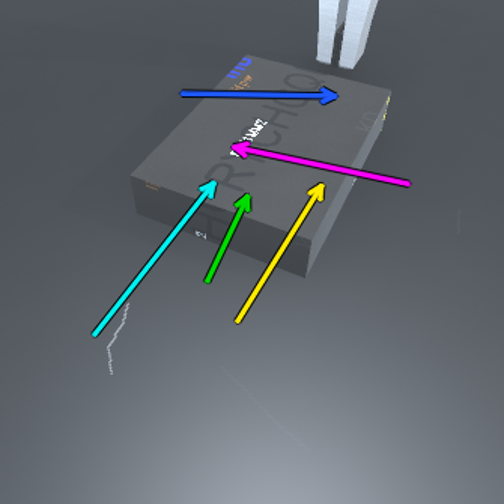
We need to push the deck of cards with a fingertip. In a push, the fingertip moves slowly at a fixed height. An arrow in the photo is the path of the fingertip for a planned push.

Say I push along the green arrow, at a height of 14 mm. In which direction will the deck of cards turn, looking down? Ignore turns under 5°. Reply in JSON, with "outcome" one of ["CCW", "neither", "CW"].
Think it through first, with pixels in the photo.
The push goes from [207, 281] to [247, 196].
In the photo, it goes mostly up.
The center of mass is at [271, 148]. Projected to the push's height, it's at [272, 138].
The push's line passes through the center of mass.
Pushing up, through the center of mass, slides it with almost no turn.
Answer: {"outcome": "neither"}
